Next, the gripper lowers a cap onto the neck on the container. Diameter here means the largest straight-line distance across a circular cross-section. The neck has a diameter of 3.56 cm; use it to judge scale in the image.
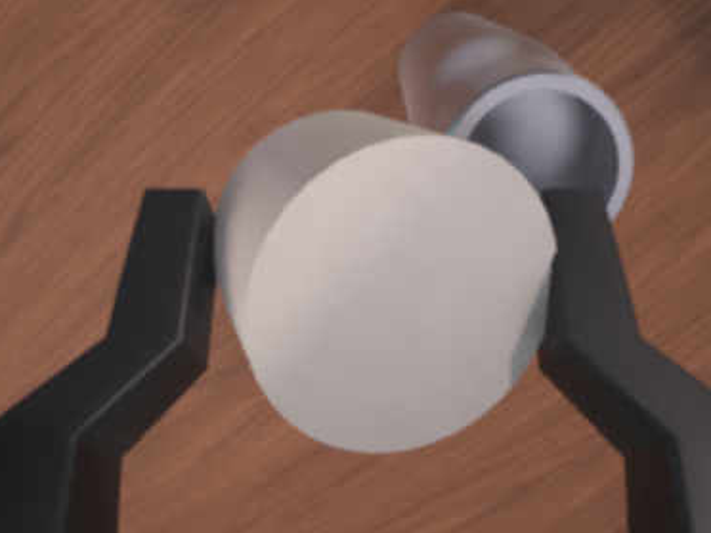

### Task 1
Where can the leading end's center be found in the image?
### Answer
(339, 239)
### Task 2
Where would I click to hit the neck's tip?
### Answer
(541, 171)
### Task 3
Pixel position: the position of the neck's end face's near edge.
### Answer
(518, 78)
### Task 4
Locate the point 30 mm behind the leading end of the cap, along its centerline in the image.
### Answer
(414, 305)
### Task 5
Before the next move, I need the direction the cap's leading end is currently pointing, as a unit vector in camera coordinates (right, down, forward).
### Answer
[-0.35, -0.22, 0.91]
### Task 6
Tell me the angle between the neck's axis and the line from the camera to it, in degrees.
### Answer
22 degrees
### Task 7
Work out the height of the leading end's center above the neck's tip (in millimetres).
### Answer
7.8 mm
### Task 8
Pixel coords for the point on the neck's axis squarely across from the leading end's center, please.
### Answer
(552, 186)
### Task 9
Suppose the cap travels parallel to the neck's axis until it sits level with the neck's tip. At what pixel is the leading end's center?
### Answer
(341, 221)
